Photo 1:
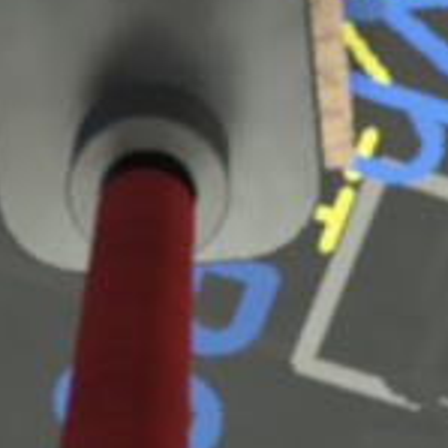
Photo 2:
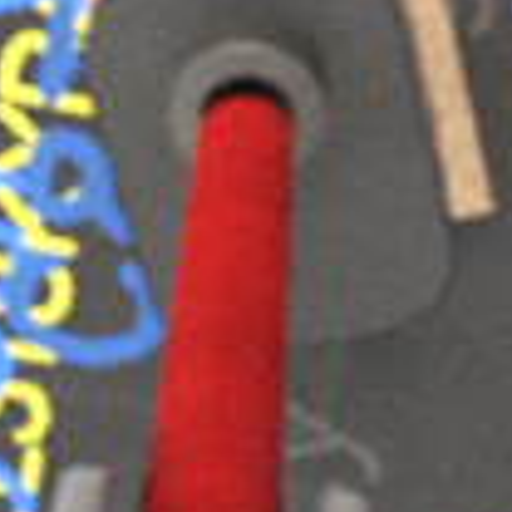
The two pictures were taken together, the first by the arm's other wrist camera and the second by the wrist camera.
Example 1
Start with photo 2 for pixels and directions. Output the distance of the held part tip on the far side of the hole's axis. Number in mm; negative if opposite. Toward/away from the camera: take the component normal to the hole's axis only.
0.0
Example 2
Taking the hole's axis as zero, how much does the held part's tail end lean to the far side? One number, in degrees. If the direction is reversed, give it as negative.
2
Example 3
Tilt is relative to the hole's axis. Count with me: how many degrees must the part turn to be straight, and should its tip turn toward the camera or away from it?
2 degrees, away from the camera.
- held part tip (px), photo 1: (145, 216)
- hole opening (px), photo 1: (148, 194)
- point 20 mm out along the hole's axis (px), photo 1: (139, 288)
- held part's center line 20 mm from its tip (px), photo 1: (137, 309)
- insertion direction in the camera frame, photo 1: [0.03, -0.26, 0.96]
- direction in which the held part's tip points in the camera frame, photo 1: [0.02, -0.23, 0.97]
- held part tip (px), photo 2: (245, 141)
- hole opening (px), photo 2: (247, 119)
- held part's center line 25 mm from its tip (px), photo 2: (233, 272)
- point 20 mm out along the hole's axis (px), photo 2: (238, 209)
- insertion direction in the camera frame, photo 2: [0.03, -0.28, 0.96]
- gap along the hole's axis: 5.2 mm
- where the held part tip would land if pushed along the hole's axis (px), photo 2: (247, 119)
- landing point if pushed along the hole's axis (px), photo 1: (147, 193)
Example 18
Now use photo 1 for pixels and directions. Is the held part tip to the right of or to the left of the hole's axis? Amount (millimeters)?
0.1 mm left
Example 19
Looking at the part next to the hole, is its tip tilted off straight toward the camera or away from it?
Its tip is tilted off away from the camera.
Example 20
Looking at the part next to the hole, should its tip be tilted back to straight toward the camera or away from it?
Its tip should be tilted back toward the camera.
